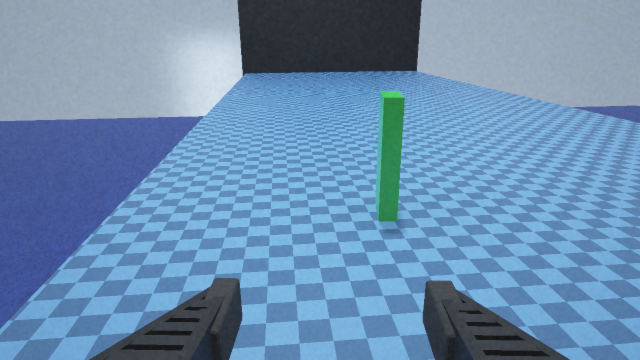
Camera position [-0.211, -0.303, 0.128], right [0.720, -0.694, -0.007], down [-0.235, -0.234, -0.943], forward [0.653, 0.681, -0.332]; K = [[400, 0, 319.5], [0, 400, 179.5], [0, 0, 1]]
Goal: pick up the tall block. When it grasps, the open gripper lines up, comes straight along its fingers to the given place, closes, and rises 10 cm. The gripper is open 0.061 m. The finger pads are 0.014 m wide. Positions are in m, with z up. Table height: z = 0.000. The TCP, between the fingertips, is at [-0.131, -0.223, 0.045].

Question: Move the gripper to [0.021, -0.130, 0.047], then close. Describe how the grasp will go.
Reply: It's held firmly, and lifts cleanly.

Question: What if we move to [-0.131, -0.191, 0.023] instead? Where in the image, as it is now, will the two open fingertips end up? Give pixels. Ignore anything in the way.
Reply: [201, 309] and [350, 311]

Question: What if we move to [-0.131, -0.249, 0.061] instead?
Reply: [288, 292] and [509, 295]
